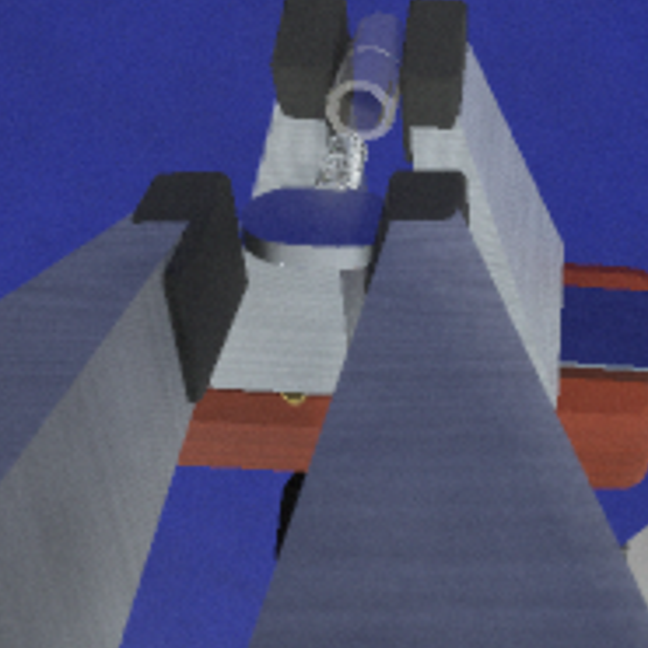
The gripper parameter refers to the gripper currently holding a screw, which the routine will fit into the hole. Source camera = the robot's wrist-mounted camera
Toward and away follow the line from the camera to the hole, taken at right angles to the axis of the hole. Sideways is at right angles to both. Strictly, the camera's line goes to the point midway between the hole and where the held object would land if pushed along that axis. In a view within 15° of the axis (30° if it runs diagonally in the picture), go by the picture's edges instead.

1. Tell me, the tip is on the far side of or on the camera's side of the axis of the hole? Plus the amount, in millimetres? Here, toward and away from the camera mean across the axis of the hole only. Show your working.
Tip at (347, 149), hole at (360, 110)
Gap along the axis ≈ 10.6 mm
Pushed straight in, it lands at (360, 110)
Its miss has a component of 0.0 px away from the camera
Scale that way ≈ 6.75 px/mm
Offset = 0.0 / 6.75 = 0.0 mm
=> 0.0 mm
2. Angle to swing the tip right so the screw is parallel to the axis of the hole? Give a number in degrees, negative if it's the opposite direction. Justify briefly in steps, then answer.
Tip at (347, 149)
20 mm back along its center line: (319, 235)
If it were straight, that would be at (319, 235)
The difference has a component of 0.0 px left
At about 9.36 px/mm, that's 0.0 / 9.36 = 0.0 mm
Its rear end leans asin(0.0 / 20) = 0° that way
=> 0
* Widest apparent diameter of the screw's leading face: 40 px
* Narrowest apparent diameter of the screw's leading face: 34 px
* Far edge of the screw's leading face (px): (342, 165)
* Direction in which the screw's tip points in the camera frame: [-0.02, -0.50, 0.87]
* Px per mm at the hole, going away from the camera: 6.7
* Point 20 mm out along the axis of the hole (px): (335, 187)
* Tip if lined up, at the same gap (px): (347, 149)
